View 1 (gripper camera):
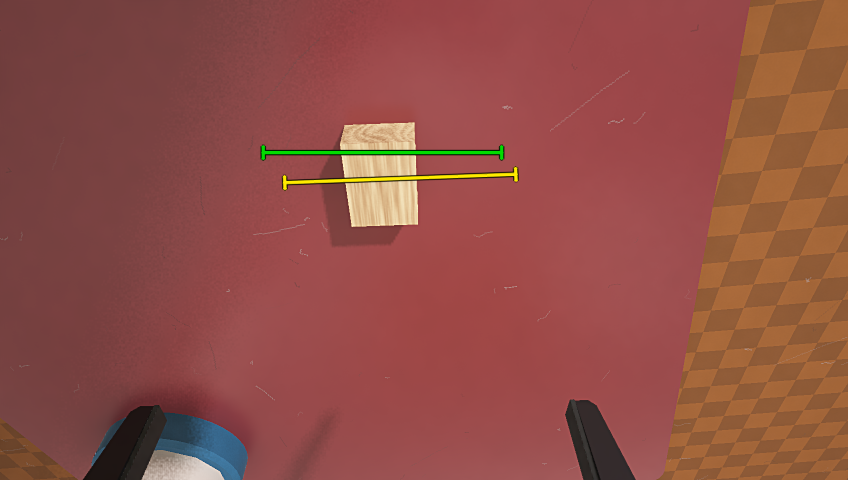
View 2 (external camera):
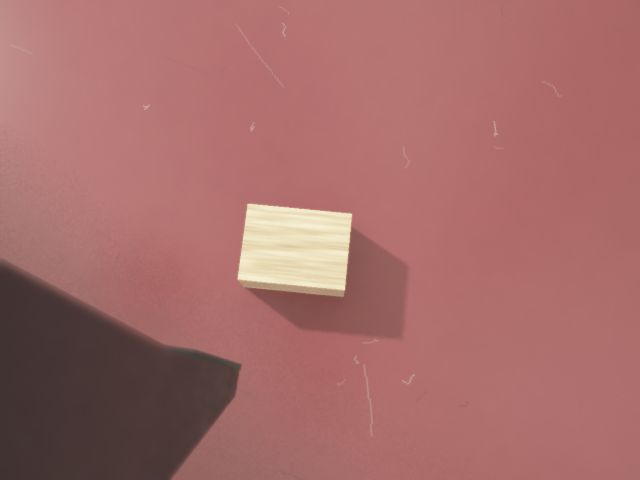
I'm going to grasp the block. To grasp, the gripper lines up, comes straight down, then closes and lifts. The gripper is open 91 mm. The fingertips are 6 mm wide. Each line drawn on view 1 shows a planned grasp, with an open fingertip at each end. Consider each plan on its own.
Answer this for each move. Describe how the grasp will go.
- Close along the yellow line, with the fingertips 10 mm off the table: It's held firmly, and lifts cleanly.
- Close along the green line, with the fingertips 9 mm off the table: It's held firmly, and lifts cleanly.
